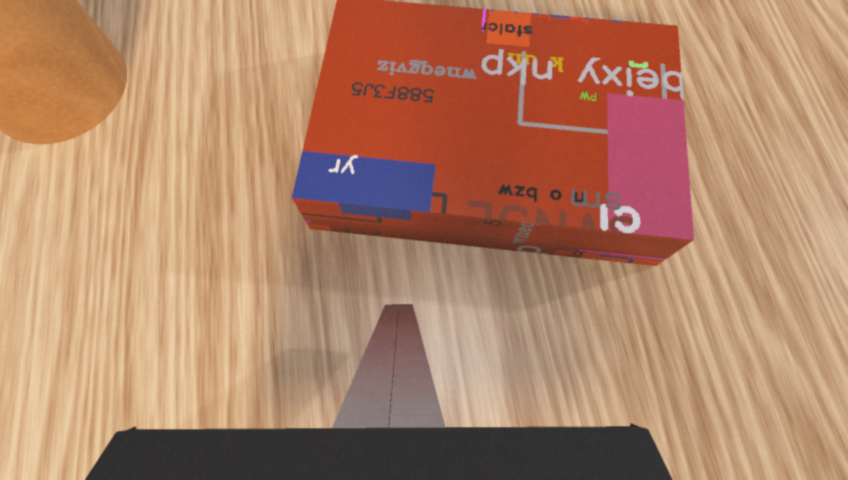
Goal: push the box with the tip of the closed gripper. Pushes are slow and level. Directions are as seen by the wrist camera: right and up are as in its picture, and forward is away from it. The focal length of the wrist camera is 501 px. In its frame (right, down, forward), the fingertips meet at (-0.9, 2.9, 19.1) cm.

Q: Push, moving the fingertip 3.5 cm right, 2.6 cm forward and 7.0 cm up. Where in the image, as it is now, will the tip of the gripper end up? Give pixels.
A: (484, 144)

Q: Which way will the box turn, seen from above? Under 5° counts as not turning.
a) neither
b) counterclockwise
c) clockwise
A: a
